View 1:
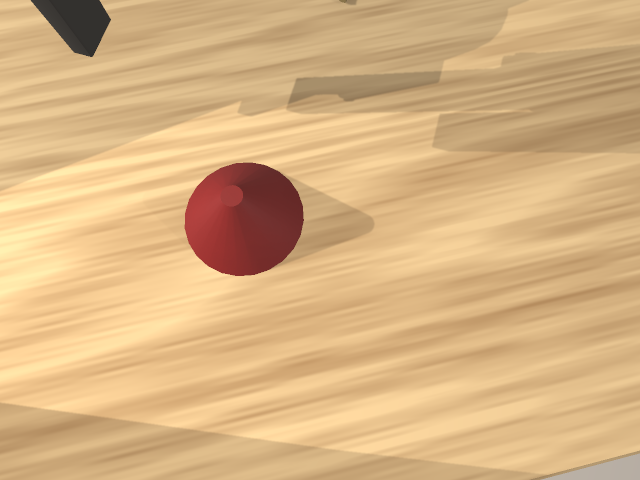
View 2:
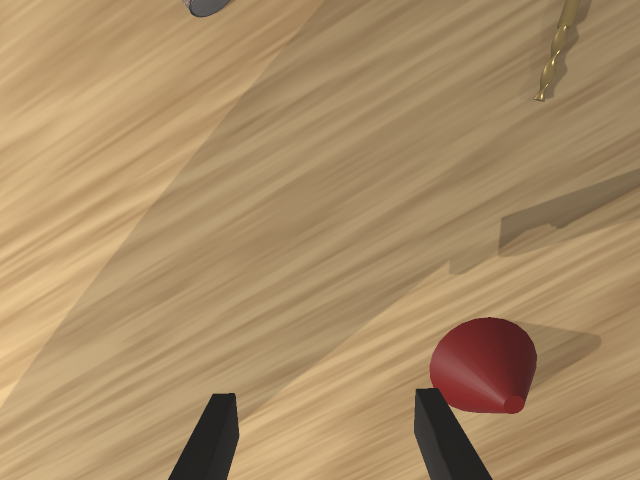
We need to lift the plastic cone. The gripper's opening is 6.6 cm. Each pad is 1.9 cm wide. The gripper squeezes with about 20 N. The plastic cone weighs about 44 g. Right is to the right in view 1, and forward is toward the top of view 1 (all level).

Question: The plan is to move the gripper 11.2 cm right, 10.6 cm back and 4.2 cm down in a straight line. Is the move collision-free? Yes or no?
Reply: Yes
